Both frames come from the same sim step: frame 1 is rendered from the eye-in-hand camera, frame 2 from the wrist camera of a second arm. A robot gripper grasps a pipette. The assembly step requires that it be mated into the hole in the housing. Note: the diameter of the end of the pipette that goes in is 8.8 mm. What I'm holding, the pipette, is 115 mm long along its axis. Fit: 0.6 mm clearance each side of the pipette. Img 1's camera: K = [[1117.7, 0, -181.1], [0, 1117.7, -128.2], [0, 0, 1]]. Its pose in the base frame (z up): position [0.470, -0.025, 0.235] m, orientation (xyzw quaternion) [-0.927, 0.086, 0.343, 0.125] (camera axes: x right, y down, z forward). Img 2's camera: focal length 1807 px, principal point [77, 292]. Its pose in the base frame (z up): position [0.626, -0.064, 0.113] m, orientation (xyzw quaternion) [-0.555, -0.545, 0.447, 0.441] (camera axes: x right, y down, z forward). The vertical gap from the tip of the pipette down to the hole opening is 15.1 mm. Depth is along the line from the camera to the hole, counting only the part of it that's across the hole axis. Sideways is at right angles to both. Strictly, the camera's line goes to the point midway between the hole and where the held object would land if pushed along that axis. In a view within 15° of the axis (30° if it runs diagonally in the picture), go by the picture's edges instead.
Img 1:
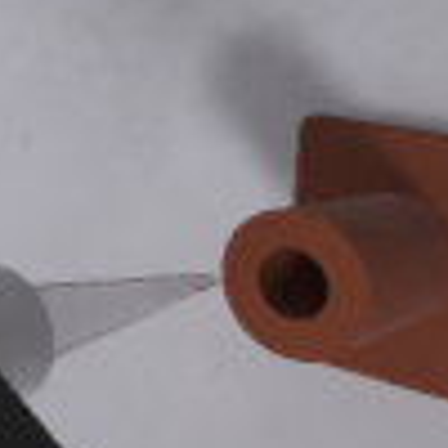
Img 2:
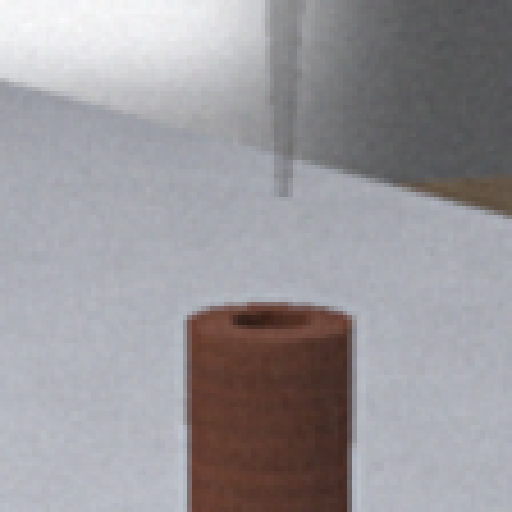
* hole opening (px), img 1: [292, 283]
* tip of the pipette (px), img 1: [212, 279]
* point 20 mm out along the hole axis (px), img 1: [239, 298]
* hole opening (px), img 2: [270, 320]
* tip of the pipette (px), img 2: [283, 192]
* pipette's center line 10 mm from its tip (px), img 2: [283, 112]
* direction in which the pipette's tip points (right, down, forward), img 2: [0.02, 0.98, 0.21]
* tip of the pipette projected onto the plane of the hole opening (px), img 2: [282, 310]
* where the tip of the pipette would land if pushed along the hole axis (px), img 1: [253, 269]
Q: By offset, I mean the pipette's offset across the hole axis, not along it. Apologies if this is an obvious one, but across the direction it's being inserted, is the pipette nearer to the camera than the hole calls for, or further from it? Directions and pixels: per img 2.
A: further
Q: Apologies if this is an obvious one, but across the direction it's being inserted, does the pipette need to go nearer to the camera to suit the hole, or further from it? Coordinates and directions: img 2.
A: nearer
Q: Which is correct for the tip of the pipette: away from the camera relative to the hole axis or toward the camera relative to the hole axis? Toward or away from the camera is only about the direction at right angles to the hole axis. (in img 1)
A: away
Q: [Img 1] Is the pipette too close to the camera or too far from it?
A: Too far
